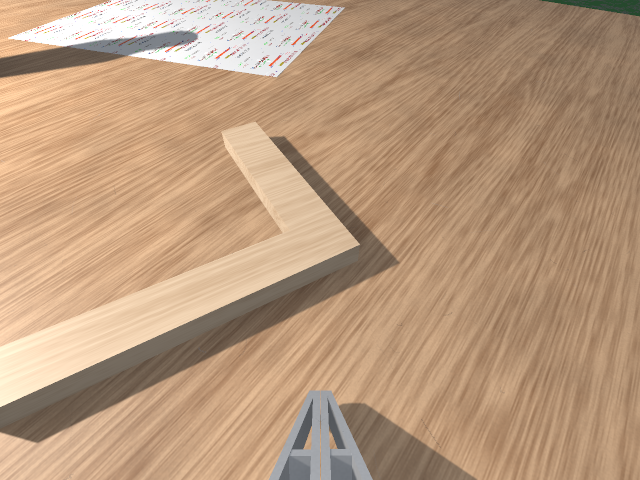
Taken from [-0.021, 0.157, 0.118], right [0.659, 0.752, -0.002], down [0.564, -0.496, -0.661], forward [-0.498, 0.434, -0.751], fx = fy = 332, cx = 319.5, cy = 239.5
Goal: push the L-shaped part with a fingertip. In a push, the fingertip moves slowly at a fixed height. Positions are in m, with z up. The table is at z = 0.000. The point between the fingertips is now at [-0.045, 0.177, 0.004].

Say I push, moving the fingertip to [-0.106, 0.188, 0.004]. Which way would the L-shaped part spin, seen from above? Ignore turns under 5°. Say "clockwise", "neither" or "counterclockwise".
neither

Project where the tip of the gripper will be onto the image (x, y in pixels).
[243, 268]
